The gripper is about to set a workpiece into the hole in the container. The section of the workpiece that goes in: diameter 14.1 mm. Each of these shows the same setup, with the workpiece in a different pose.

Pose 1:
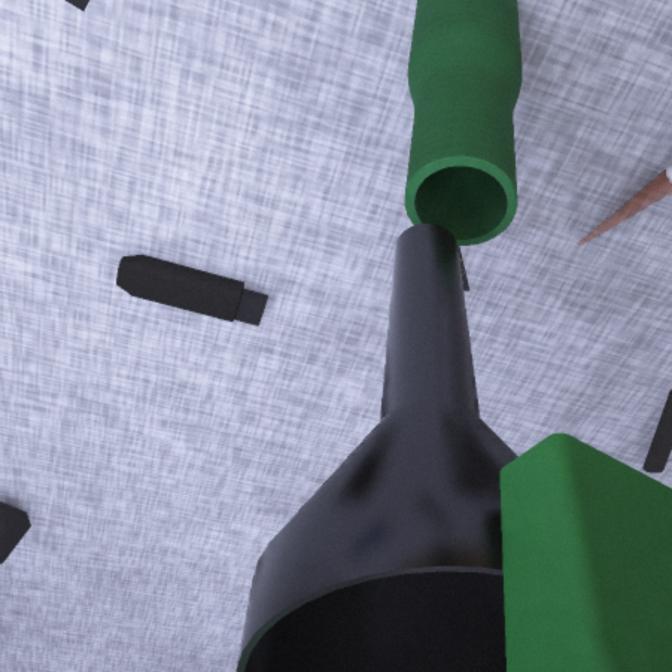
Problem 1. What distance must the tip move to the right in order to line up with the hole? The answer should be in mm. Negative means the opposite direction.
6

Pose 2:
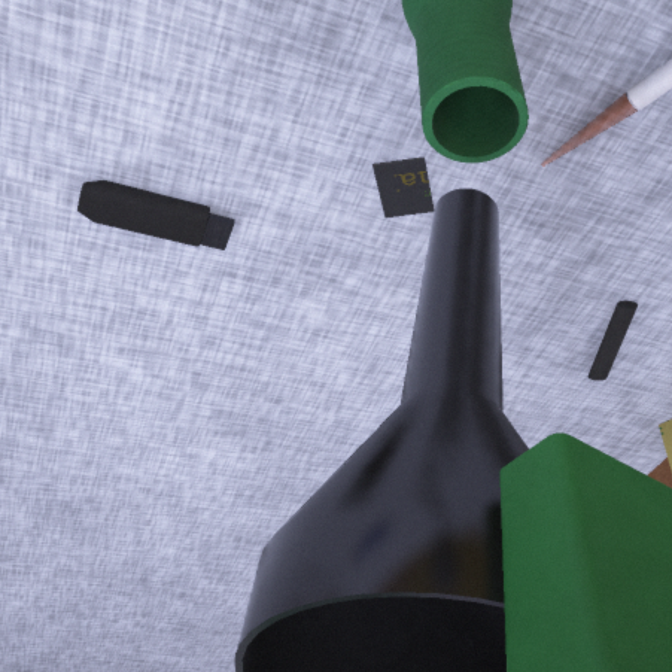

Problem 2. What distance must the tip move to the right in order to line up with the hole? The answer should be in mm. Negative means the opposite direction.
4

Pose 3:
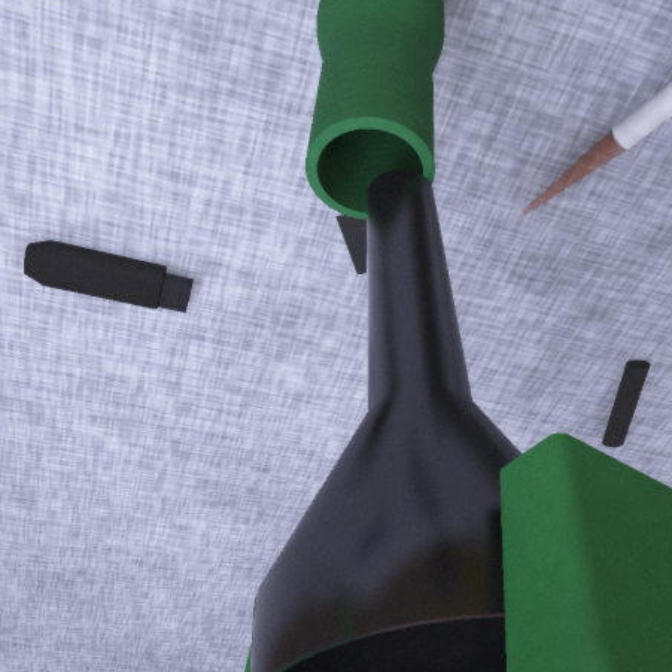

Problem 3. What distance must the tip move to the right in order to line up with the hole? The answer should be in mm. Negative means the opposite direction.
-5
